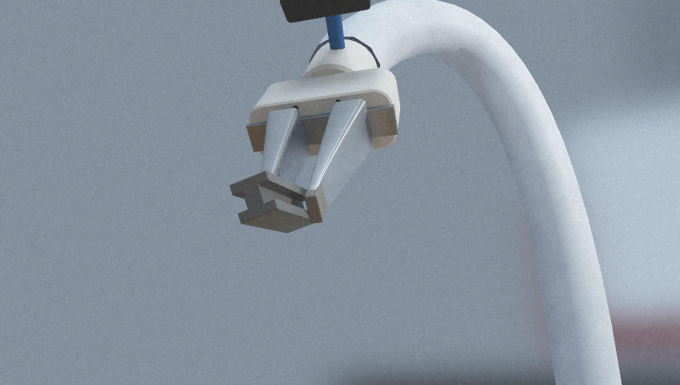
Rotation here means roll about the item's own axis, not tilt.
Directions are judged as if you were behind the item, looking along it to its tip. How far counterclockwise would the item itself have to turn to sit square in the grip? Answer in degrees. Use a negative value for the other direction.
+15

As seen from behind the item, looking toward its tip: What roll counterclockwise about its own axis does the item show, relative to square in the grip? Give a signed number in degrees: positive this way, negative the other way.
-15

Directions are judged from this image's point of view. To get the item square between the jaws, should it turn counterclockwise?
No

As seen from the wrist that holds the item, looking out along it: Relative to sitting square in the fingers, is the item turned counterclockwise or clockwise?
Clockwise

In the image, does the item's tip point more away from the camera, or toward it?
Toward
